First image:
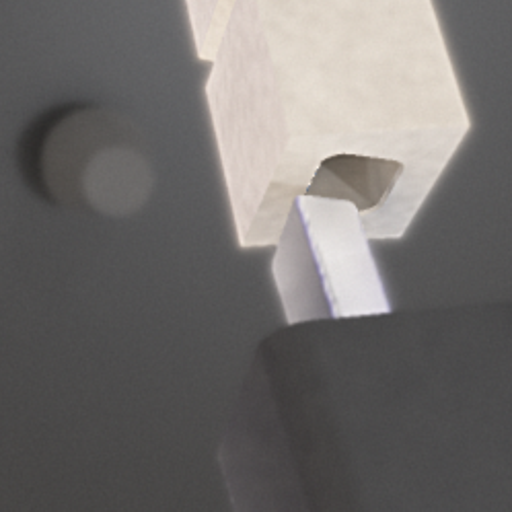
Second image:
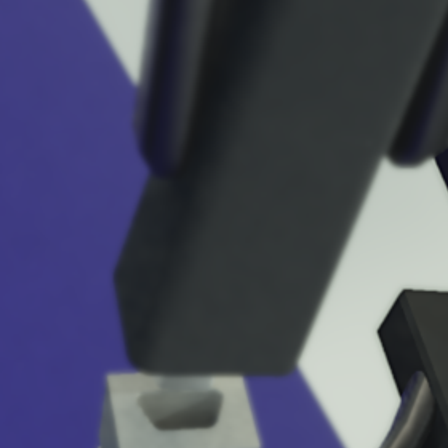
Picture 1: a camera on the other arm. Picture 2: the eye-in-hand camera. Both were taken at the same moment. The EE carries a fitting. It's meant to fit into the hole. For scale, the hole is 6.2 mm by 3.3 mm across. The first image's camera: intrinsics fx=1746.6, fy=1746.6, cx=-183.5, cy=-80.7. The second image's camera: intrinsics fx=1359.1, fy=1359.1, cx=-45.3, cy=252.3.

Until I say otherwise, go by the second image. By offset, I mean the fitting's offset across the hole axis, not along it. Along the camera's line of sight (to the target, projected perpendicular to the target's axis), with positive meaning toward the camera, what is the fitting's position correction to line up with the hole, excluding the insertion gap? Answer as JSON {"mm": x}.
{"mm": 1.8}

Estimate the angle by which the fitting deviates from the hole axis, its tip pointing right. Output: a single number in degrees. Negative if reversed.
-6

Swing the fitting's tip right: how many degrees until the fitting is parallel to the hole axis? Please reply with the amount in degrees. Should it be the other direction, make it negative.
6

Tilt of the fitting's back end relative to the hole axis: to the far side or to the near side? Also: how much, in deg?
0°

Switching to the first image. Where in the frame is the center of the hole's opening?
(349, 190)

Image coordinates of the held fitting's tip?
(313, 228)

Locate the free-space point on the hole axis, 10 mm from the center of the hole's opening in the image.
(414, 435)

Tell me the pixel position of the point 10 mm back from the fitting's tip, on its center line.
(393, 470)

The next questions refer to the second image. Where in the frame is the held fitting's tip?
(181, 375)

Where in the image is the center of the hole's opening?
(182, 409)

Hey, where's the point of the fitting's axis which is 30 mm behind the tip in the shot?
(303, 58)

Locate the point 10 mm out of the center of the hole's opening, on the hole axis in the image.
(200, 320)

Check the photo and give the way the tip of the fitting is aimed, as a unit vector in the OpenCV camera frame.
[-0.10, 0.65, 0.75]

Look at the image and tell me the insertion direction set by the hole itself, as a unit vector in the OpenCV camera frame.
[0.00, 0.68, 0.74]

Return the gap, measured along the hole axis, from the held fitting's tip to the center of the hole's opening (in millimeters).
1.6 mm

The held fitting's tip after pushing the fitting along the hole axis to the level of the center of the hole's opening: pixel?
(178, 388)

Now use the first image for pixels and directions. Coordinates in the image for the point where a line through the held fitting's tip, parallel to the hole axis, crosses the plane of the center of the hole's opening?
(304, 192)

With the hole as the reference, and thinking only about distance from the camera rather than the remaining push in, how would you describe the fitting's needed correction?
Further from the camera

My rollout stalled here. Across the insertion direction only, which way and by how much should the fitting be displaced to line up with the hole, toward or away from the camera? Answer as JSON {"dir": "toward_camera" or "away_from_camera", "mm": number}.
{"dir": "away_from_camera", "mm": 0.7}

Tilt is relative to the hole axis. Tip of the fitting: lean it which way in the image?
Right

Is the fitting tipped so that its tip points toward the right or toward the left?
Its tip points toward the left.
